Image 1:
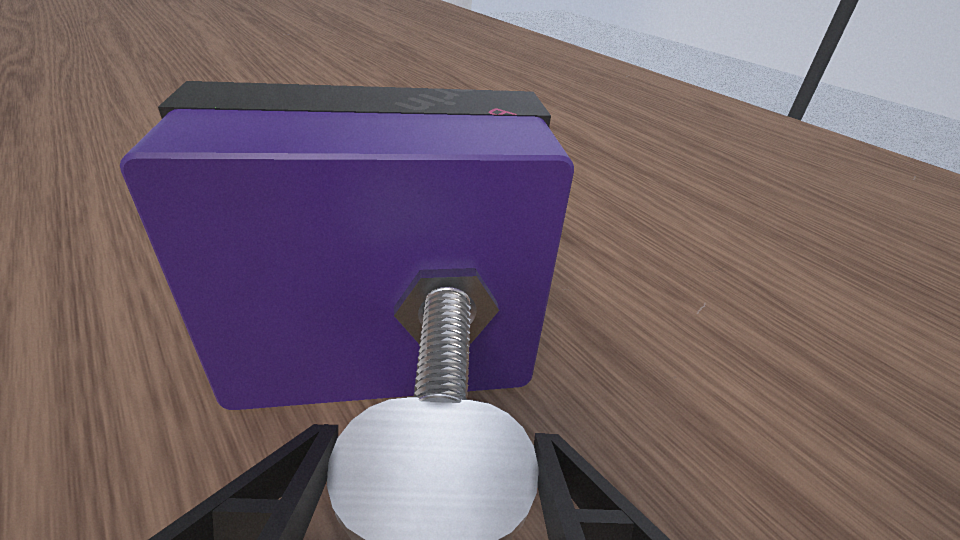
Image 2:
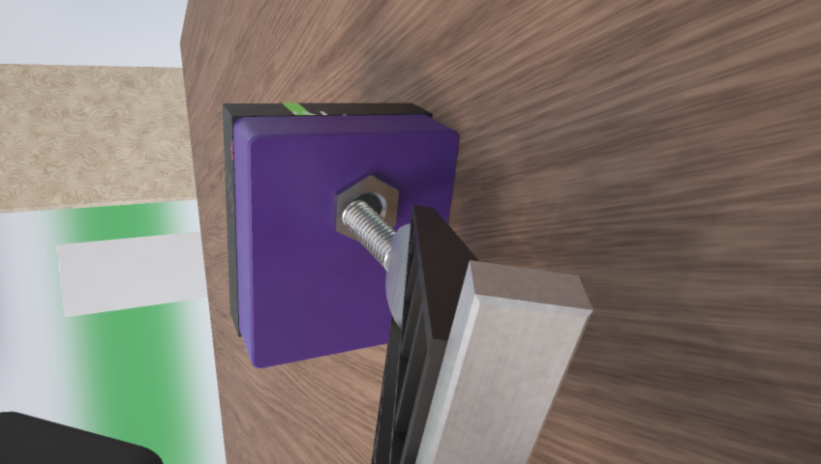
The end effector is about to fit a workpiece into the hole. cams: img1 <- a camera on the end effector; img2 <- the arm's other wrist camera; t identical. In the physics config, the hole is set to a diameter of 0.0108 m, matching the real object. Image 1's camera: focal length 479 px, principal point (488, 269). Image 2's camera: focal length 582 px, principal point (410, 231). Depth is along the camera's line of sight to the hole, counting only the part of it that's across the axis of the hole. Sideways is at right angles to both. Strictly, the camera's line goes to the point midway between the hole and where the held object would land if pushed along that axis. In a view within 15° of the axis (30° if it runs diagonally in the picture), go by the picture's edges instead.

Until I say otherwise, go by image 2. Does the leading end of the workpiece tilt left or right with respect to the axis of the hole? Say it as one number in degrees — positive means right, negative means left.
0
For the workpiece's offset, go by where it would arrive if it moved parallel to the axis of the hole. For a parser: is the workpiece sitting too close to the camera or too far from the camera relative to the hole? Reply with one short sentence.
It is too close to the camera.
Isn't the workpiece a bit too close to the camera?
Yes
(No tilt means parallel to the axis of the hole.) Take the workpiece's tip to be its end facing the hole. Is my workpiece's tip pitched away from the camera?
No.
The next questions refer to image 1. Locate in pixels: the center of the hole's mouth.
(447, 313)
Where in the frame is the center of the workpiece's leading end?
(448, 301)
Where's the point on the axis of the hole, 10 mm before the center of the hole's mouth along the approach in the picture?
(452, 345)
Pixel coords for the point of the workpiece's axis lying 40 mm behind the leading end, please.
(433, 493)
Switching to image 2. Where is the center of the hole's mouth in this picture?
(367, 210)
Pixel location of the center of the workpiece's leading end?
(355, 213)
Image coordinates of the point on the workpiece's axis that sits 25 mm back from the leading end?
(397, 257)
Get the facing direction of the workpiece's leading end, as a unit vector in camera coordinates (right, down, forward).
[-0.54, -0.51, 0.67]
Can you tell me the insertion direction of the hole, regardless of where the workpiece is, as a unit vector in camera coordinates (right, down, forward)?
[-0.43, -0.40, 0.81]
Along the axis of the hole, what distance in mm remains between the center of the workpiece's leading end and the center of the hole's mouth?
1.0 mm
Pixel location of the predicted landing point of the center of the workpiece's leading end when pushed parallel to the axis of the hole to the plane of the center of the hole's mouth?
(354, 212)
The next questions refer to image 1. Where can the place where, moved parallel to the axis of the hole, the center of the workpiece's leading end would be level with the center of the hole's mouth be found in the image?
(447, 298)
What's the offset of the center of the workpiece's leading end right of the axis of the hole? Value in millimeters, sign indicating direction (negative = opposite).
+0.5
